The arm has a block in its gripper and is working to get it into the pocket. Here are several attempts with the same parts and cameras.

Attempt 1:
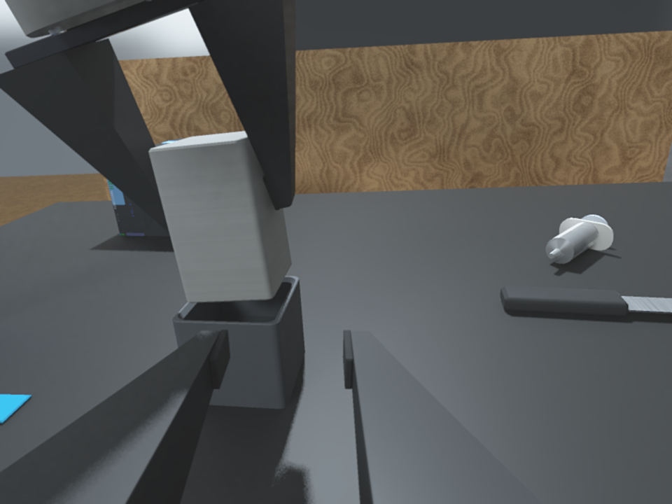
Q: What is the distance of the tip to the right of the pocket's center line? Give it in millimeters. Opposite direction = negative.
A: 2
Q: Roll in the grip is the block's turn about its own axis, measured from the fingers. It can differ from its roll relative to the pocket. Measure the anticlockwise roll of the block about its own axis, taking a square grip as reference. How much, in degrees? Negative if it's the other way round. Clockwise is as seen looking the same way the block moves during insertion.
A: 0
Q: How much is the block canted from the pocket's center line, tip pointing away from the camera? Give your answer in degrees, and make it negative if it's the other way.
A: -2
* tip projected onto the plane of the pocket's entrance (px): [244, 294]

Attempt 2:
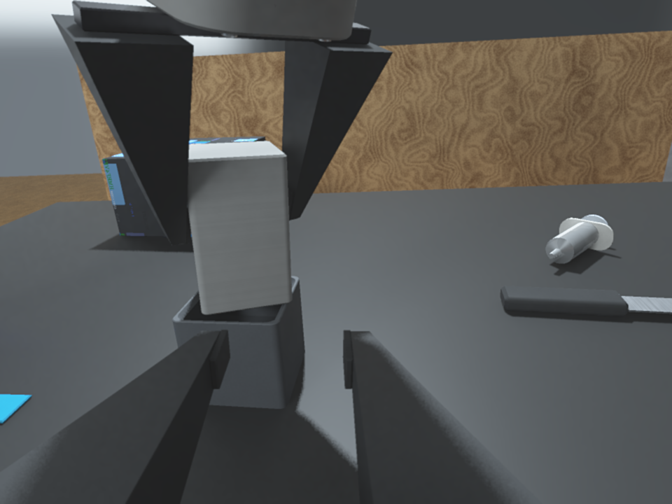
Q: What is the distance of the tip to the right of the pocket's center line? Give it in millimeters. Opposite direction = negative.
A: 2
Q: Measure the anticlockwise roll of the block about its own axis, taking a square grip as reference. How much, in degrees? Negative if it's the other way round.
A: -20
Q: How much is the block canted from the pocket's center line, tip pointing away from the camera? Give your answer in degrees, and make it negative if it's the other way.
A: 1
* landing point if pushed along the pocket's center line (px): [244, 292]

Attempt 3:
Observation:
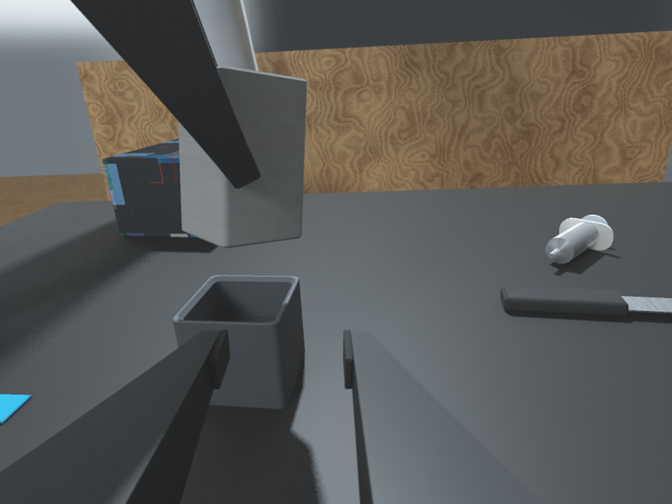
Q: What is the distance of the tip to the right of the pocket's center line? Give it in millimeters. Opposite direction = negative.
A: 4
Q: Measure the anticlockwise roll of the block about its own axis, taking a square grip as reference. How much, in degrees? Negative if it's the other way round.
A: 27
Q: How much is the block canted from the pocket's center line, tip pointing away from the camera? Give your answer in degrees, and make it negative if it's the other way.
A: -6
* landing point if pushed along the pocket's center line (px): [249, 295]

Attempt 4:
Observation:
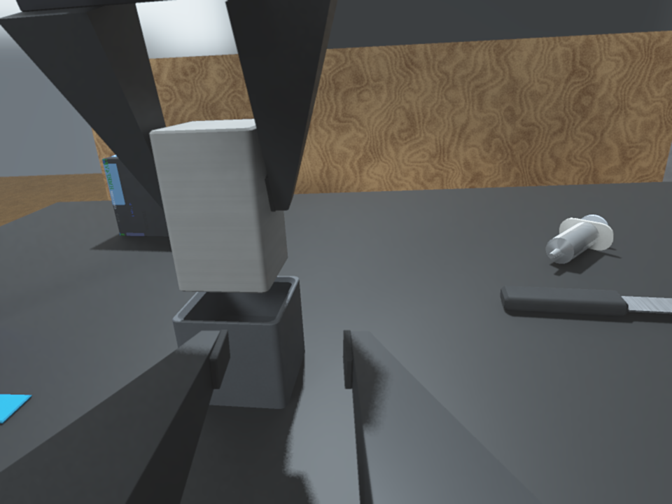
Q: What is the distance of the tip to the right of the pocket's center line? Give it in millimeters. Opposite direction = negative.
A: 0
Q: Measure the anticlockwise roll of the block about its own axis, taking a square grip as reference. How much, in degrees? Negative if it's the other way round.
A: 0
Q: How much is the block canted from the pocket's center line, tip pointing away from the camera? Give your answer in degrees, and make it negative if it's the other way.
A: 0
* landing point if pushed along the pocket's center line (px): [240, 296]

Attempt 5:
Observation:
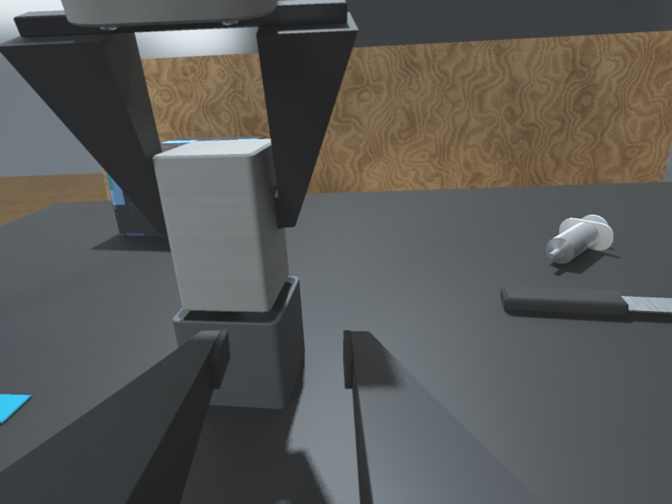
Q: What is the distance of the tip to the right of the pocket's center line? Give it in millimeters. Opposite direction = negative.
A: 0
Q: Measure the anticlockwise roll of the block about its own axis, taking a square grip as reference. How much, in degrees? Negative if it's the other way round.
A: -10
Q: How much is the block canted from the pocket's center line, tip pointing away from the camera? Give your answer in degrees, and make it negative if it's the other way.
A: 1
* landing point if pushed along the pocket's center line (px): [240, 296]

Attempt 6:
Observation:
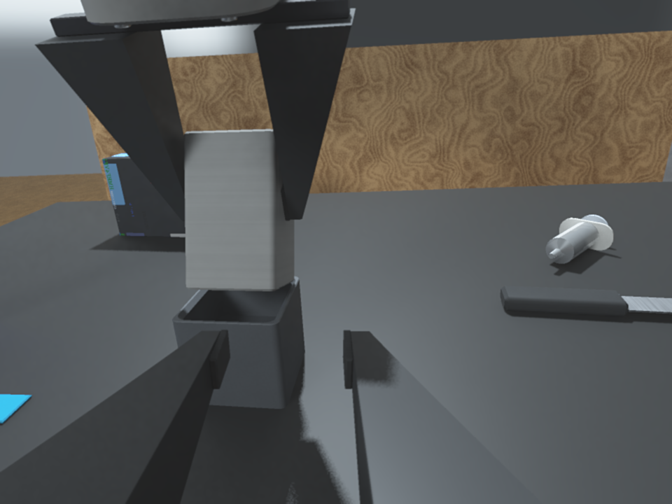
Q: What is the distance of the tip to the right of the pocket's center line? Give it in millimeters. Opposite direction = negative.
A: 2
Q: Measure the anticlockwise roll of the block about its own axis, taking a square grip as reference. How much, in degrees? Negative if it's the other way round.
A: -1
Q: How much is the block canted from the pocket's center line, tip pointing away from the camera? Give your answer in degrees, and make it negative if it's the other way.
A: -18
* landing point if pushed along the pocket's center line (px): [245, 297]

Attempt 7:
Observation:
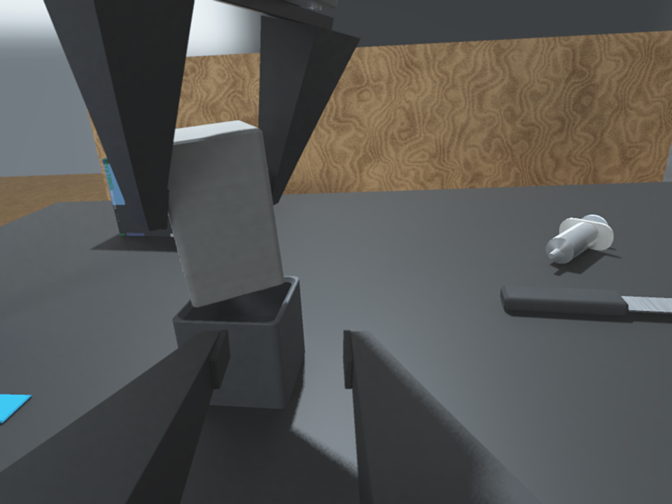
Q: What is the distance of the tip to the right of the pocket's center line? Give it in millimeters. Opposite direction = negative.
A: -3
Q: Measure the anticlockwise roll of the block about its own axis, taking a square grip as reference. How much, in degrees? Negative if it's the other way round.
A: -31
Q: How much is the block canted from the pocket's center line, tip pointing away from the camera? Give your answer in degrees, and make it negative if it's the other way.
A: 2
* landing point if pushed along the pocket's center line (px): [234, 297]

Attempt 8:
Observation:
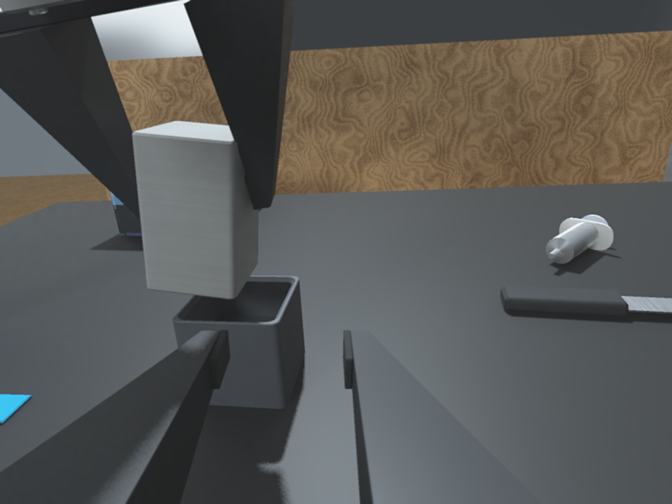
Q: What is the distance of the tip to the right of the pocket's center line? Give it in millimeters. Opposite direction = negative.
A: -14
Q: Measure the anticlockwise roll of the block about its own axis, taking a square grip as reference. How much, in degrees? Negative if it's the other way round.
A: 0
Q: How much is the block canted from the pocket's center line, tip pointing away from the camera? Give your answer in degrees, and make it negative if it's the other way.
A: 4
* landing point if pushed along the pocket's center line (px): [210, 295]
